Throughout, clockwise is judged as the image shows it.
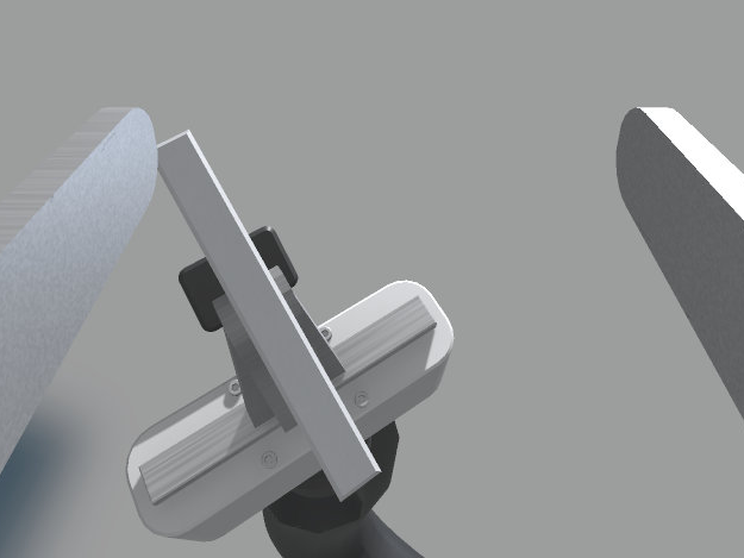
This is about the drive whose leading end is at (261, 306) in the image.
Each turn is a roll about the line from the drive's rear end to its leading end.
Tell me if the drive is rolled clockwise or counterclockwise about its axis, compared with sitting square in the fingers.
Counterclockwise
